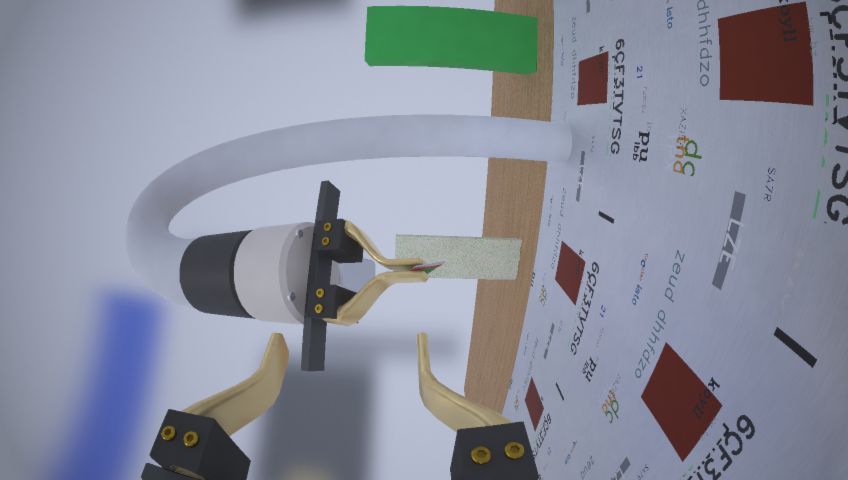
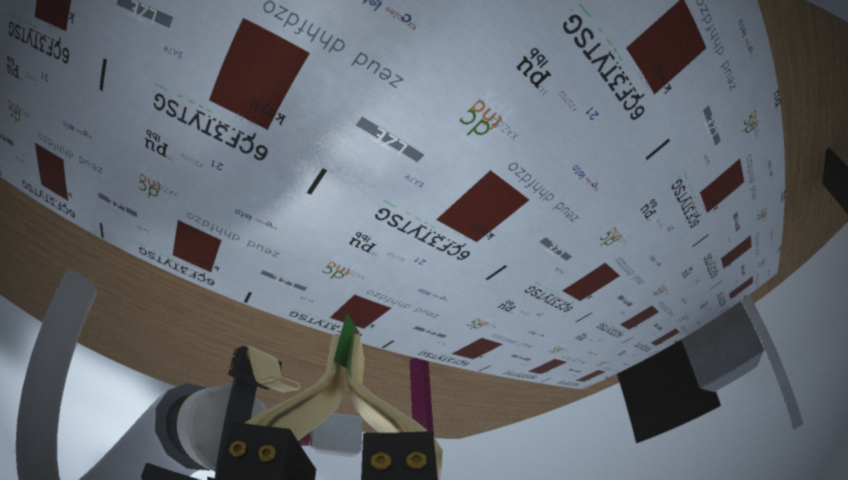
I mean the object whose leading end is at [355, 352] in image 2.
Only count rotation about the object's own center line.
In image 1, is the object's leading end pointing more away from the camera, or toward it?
Toward

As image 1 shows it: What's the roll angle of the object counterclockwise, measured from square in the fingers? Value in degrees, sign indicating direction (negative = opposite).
14
